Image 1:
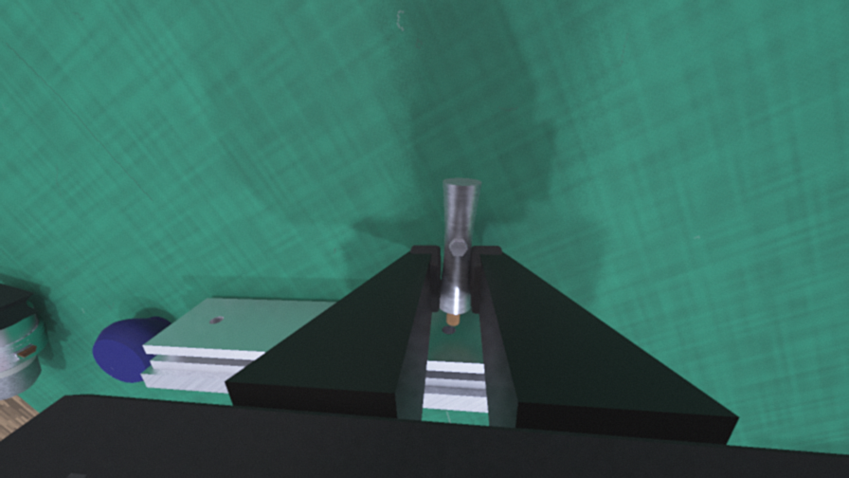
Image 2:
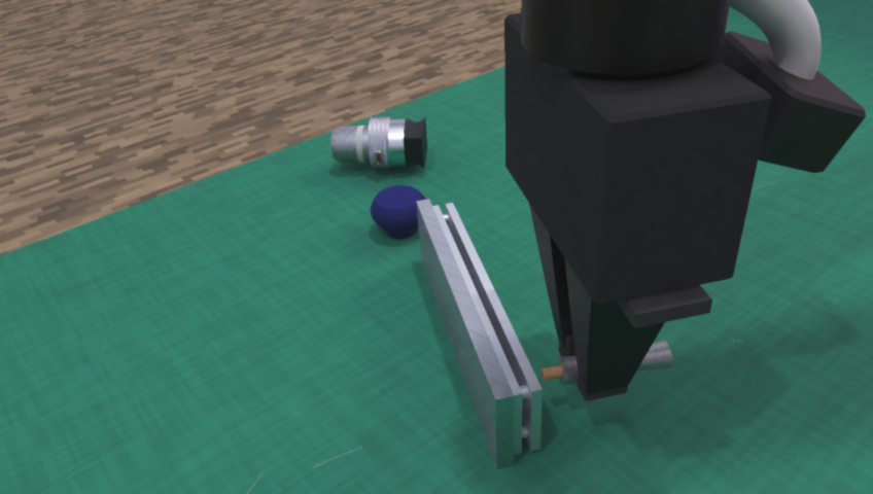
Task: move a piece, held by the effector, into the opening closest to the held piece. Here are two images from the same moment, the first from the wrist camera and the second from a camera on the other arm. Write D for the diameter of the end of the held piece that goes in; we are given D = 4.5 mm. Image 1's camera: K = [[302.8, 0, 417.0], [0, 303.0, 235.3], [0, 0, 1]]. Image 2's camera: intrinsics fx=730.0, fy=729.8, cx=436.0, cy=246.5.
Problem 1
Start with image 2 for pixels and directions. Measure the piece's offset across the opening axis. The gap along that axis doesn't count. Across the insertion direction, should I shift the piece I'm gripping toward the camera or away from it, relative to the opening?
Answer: I should shift it away from the camera.
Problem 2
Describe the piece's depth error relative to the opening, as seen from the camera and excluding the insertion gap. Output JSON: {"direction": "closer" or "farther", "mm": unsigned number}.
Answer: {"direction": "closer", "mm": 4.1}
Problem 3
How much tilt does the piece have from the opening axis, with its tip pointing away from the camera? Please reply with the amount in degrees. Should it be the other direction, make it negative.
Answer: +2.0
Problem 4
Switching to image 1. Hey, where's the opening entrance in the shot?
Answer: (448, 329)
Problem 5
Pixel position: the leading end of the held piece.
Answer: (452, 321)
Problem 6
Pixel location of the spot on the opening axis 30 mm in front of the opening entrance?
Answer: (448, 258)
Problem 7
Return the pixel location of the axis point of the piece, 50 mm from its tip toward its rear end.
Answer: (462, 183)
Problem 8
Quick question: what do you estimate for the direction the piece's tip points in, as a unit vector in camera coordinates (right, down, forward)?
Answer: [-0.01, 0.93, 0.37]
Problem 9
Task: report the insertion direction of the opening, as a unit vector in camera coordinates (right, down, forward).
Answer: [0.04, 0.93, 0.36]
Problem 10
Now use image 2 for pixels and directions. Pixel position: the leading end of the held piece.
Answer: (542, 374)
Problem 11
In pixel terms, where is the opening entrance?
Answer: (524, 382)
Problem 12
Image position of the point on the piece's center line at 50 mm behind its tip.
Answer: (664, 354)
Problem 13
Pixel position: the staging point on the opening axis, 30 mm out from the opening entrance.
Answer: (595, 367)
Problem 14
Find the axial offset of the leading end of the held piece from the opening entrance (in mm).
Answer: 6.8 mm
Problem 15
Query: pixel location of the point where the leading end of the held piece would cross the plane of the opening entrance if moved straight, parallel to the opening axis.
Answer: (525, 378)
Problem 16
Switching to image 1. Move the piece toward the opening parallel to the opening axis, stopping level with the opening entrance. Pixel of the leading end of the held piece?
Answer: (452, 337)
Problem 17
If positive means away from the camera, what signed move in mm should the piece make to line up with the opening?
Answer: +4.1 mm
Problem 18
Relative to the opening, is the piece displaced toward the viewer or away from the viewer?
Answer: Toward the viewer
